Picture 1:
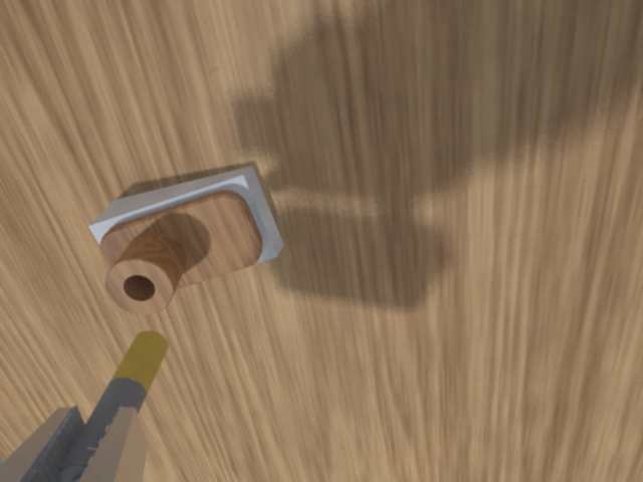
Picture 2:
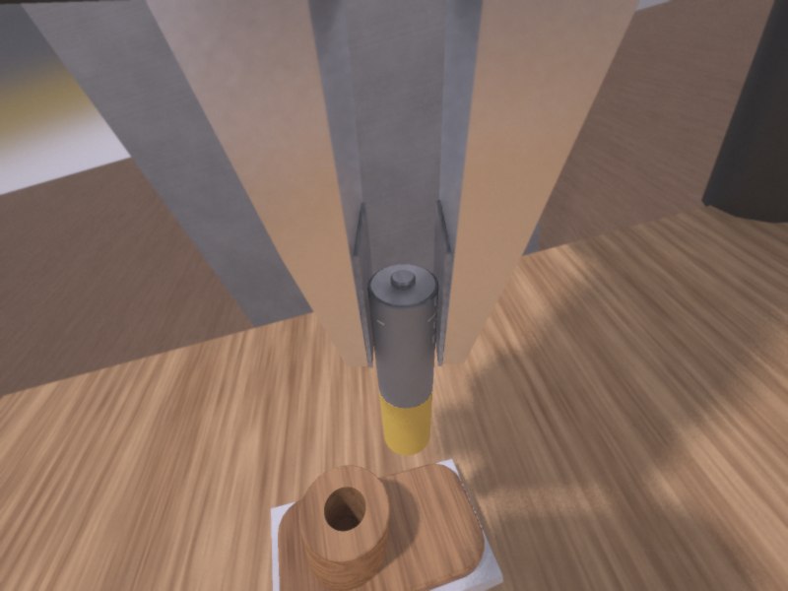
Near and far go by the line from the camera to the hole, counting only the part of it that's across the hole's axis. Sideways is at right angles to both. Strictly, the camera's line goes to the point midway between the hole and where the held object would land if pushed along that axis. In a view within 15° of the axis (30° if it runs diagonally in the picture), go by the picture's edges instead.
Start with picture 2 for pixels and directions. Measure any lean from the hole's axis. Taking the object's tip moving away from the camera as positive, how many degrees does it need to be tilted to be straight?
-4°
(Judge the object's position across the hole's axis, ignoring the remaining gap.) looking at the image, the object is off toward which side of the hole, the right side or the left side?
the right side
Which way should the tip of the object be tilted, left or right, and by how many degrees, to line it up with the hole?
Left, 5 degrees
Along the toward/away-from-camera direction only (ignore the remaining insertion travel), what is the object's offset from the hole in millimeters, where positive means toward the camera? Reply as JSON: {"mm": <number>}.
{"mm": -1.0}
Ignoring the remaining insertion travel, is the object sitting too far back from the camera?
Yes.
